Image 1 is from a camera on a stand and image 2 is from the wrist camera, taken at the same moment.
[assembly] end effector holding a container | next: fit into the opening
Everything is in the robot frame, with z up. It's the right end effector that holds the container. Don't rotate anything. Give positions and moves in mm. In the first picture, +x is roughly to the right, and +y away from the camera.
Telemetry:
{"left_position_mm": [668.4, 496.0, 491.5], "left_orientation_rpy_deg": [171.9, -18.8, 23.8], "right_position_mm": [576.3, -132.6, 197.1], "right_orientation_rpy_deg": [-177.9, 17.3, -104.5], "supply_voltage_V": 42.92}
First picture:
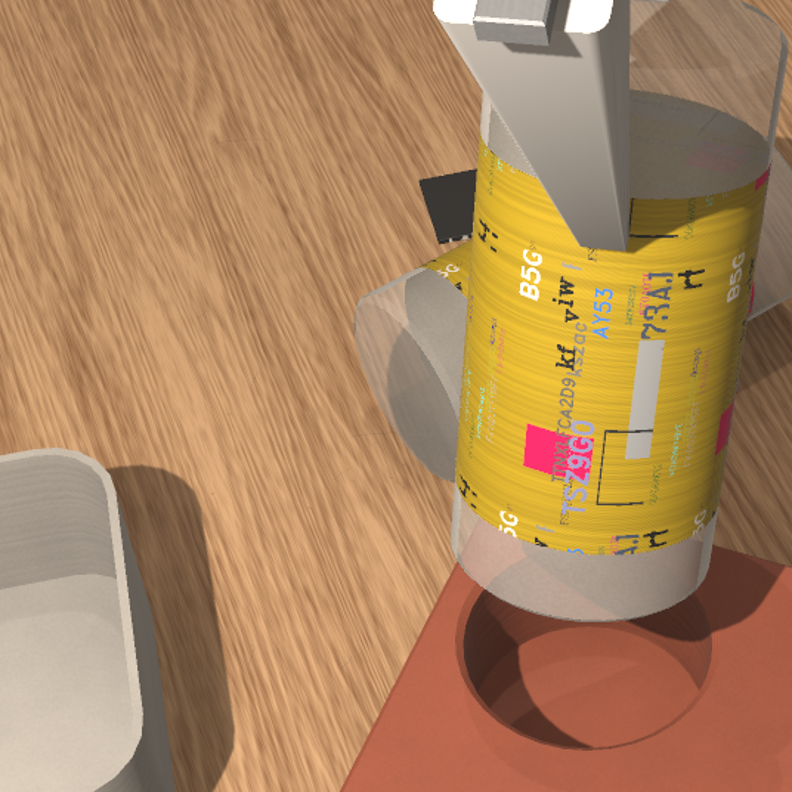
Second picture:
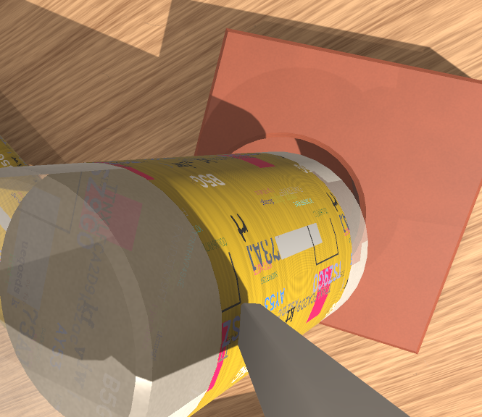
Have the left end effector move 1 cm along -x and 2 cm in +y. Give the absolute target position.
[658.4, 516.0, 491.5]

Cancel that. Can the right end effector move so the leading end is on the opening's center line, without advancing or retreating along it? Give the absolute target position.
[578.1, -131.4, 197.1]
